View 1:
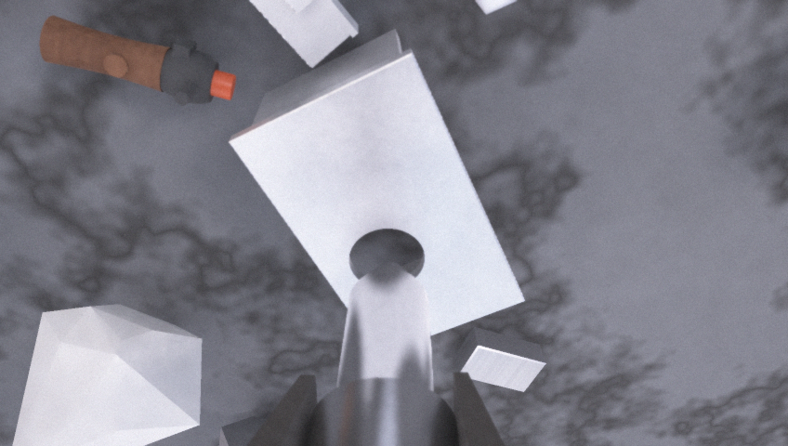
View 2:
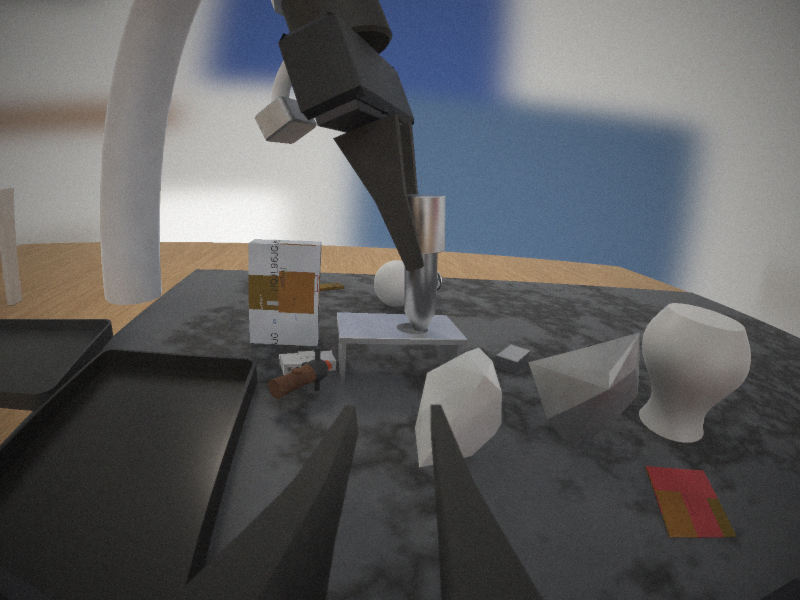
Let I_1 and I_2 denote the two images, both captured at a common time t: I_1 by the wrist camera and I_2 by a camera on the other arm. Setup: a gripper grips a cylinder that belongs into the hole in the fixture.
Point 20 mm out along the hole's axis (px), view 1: (389, 305)
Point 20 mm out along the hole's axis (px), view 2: (415, 301)
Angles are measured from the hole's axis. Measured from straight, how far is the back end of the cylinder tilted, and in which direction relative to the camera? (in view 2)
3°, toward the camera
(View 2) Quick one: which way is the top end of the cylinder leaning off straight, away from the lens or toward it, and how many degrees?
Toward the lens, 3°
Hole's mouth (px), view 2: (412, 328)
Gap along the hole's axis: 0.6 mm
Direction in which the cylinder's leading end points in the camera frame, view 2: [0.00, 0.95, 0.32]
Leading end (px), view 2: (419, 328)
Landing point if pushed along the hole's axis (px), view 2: (419, 329)
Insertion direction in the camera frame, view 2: [-0.09, 0.96, 0.28]
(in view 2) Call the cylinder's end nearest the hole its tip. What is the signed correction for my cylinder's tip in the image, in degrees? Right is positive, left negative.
-5°
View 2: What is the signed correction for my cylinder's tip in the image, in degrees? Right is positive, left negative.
-5°
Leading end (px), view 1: (389, 275)
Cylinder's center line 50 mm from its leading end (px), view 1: (384, 403)
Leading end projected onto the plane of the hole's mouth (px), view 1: (389, 273)
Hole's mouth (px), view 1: (387, 259)
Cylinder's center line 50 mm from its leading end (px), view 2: (421, 259)
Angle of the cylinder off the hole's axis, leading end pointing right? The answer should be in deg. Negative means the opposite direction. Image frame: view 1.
3
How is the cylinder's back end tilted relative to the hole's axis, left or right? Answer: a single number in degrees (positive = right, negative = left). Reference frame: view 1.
-3
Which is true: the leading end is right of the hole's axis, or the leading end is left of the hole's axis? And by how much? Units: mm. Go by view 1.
Right, 0.6 mm
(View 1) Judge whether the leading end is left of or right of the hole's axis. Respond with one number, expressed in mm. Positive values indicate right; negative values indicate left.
0.6
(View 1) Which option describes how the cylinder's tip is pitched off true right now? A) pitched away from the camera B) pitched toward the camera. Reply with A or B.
A
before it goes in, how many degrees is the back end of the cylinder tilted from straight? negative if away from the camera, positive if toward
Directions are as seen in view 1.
+4°
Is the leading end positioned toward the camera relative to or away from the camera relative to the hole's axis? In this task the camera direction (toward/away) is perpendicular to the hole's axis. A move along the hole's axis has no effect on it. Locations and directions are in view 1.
Away
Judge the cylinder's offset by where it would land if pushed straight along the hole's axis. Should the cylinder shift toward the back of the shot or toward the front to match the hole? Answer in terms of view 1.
Toward the front
